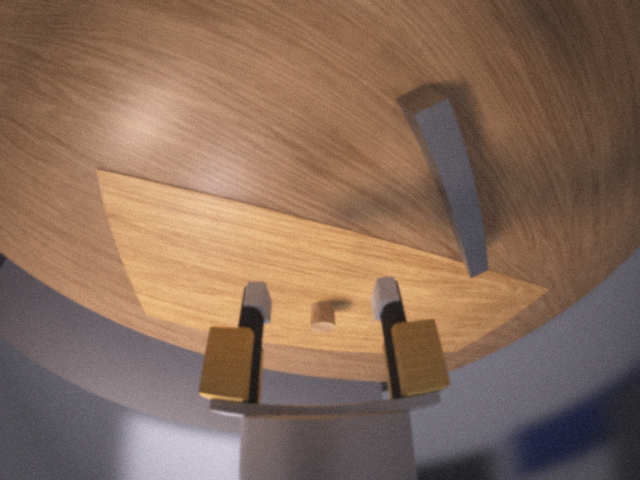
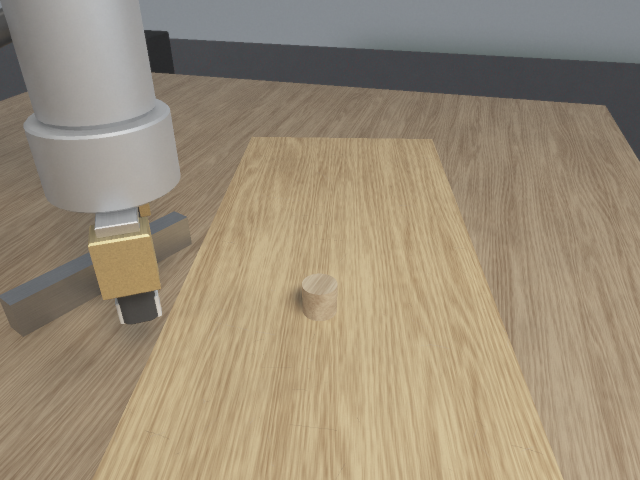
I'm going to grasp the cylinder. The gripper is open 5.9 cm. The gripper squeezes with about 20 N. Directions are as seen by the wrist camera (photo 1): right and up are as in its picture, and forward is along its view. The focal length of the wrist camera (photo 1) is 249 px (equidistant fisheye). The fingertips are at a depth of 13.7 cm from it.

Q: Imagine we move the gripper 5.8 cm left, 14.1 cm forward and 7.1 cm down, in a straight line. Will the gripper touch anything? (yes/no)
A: yes

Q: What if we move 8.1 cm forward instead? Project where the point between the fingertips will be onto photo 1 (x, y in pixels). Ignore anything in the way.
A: (320, 272)

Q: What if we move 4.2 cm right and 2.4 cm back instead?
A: (409, 299)

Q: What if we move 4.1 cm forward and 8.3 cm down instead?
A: (320, 379)

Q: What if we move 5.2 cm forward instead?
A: (320, 277)

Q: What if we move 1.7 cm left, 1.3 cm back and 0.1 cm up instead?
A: (288, 294)
